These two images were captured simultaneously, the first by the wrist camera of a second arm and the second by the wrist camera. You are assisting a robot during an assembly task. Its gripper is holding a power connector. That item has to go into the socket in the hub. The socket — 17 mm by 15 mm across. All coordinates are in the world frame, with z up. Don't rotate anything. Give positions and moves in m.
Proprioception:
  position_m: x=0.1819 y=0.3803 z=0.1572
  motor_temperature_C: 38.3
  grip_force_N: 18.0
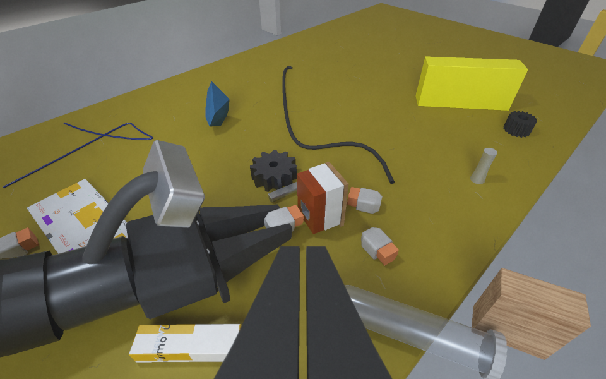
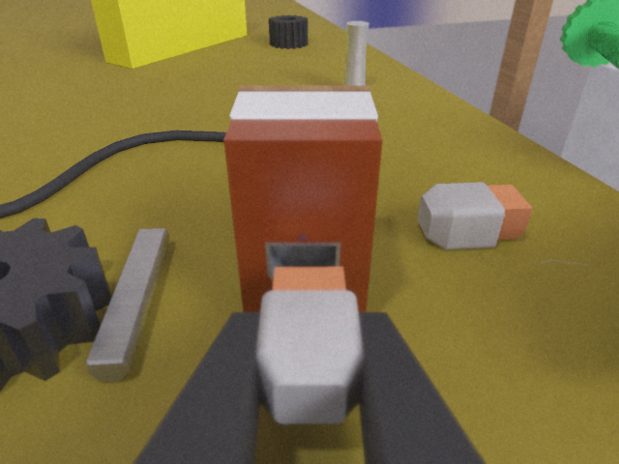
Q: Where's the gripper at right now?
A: x=0.1819 y=0.3803 z=0.1572
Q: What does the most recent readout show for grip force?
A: 18.0 N
